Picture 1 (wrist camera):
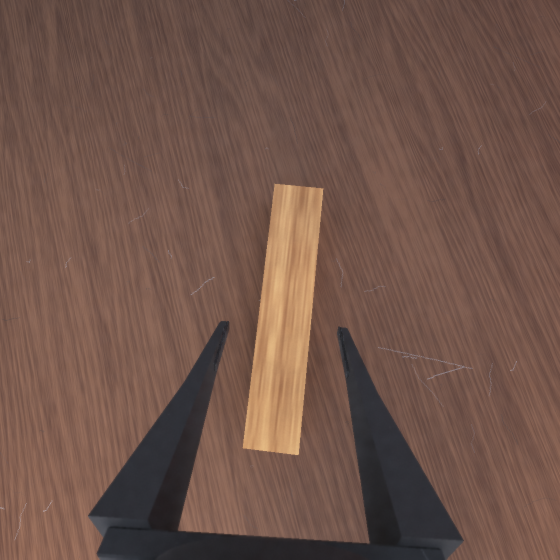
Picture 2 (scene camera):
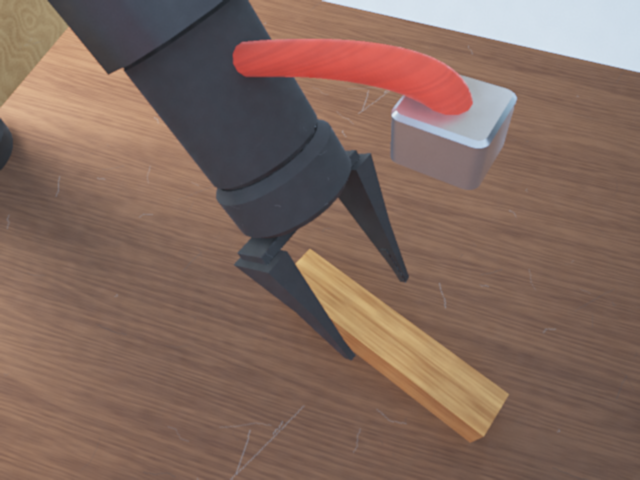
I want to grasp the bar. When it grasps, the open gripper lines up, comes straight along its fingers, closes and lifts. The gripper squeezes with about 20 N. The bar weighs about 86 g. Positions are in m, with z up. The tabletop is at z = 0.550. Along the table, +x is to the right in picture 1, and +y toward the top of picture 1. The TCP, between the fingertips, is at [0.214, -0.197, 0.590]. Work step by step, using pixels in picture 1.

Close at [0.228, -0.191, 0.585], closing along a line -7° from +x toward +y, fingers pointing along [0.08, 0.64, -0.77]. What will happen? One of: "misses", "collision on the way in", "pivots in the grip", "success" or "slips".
Open fingertips: [256, 309] and [360, 323]
Their height above the table: 0.035 m
Way in: clear.
Between the pads: nothing. They close 0.008 m short of it.
Answer: misses
